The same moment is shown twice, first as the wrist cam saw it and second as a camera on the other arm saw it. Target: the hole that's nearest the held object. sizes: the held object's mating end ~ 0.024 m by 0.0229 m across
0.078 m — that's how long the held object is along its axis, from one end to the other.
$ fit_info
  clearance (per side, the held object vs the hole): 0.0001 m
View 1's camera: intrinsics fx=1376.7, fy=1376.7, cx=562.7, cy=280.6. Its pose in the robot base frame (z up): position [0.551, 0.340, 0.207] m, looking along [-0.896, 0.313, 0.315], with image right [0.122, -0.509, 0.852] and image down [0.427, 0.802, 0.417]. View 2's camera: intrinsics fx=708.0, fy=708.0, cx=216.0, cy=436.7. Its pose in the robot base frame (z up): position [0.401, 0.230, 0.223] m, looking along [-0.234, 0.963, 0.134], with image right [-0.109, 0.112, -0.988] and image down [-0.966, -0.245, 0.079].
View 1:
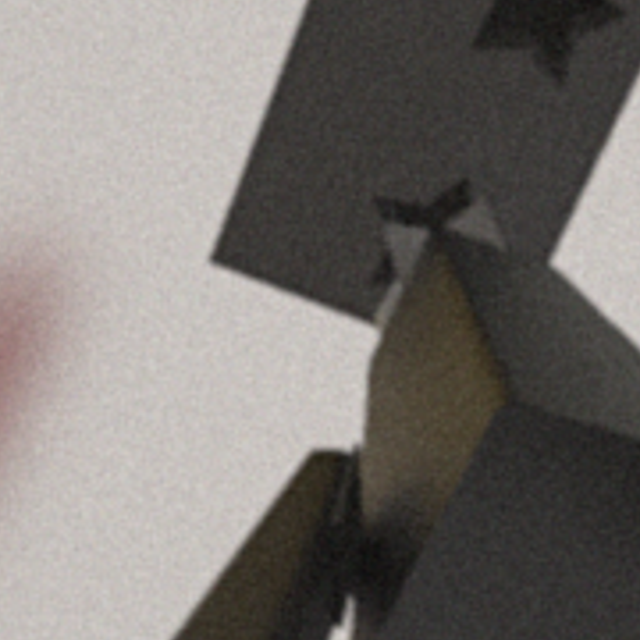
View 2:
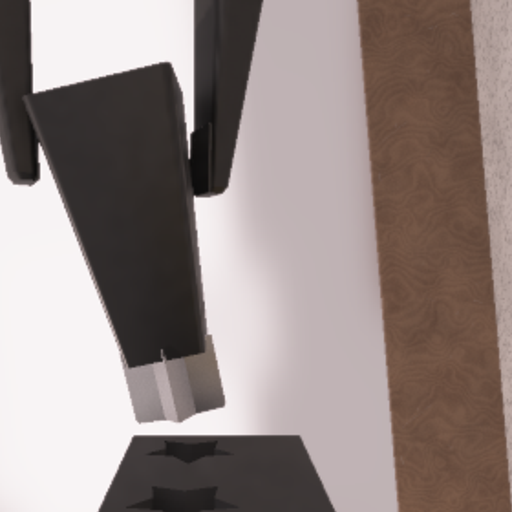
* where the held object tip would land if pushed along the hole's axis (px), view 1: (450, 245)
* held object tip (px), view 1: (446, 271)

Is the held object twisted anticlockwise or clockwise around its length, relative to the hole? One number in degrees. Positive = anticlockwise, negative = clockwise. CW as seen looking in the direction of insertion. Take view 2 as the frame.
-2
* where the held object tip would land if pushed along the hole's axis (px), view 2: (183, 451)
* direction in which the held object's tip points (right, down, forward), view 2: [0.21, 0.94, 0.27]

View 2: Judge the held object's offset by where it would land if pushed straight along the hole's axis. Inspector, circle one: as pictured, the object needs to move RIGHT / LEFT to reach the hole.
Right

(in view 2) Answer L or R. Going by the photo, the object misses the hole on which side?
L
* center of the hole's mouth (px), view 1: (436, 246)
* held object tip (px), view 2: (182, 412)

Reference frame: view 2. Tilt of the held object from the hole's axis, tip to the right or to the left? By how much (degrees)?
12 deg right
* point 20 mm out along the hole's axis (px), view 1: (428, 296)
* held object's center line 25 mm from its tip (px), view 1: (475, 349)

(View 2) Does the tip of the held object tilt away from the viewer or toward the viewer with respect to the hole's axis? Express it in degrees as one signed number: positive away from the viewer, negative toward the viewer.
1
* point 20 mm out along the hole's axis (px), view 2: (189, 377)
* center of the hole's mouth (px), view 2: (190, 450)
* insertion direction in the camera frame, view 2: [0.00, 0.97, 0.25]
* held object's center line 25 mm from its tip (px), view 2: (161, 319)
